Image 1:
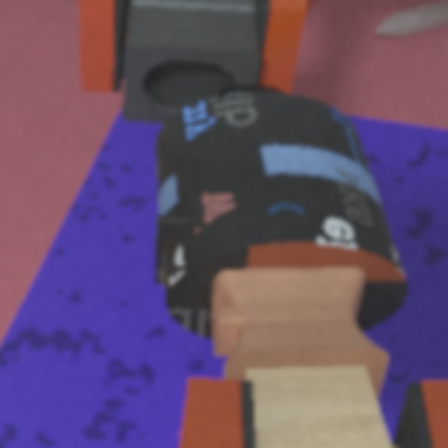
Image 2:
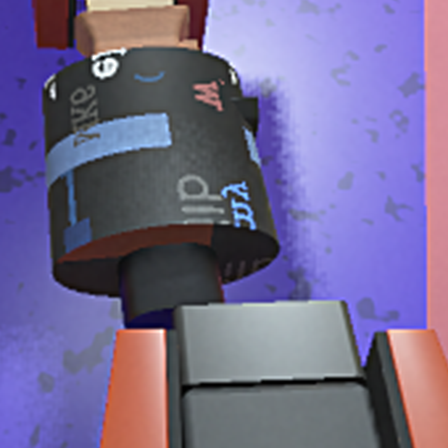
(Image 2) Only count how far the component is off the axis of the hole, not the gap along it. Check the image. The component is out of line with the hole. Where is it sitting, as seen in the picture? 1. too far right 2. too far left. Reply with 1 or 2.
2
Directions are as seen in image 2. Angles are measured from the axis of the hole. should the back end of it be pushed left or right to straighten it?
right
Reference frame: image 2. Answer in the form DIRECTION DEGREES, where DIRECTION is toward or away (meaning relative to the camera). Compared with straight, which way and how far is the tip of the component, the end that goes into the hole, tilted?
away 8
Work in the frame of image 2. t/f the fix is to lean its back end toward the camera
false
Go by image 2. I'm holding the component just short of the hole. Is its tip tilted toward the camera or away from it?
Away from the camera.
